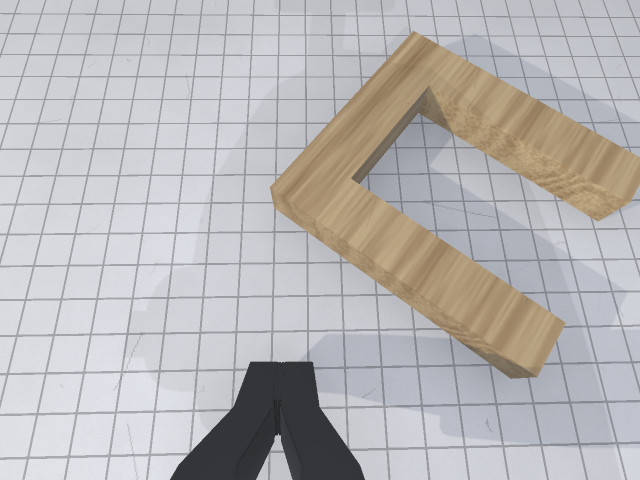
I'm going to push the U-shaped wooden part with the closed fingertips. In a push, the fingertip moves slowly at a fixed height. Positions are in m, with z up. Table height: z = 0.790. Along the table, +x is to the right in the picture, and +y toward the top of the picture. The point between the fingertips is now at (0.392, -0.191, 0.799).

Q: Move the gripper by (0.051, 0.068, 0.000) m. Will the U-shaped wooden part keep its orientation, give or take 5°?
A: Yes.

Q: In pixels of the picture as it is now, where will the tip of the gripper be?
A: (410, 207)
